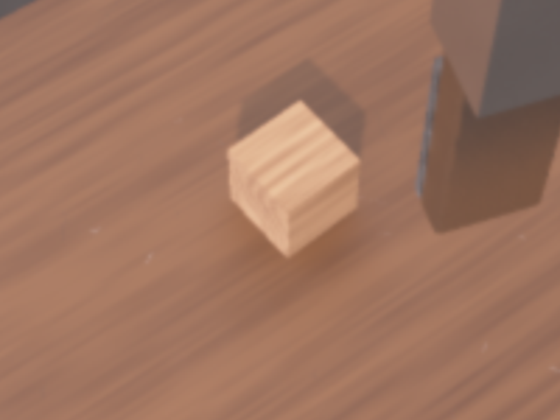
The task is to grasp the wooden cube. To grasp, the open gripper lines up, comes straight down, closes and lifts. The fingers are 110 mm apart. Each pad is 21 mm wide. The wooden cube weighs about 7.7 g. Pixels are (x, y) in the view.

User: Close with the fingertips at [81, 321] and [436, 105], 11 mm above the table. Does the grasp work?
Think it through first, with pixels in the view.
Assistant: Way in: clear.
The fingers overlap it by 13 mm from their tips.
Width at the pads: 24 mm
Once gripped, the pads press on it head-on.
Weight: about 7.7 g
Center of mass: [293, 179], 4 mm horizontally from the middle of where it's gripped
The pads can hold that.
Answer: Yes
